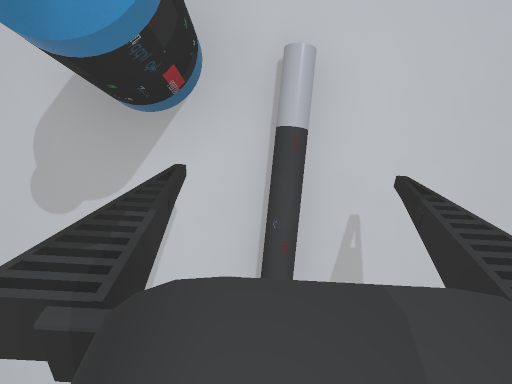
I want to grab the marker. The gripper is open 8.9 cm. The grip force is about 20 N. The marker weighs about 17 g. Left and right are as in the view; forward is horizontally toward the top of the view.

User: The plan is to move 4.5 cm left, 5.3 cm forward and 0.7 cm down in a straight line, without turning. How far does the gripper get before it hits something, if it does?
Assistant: About 4.0 cm
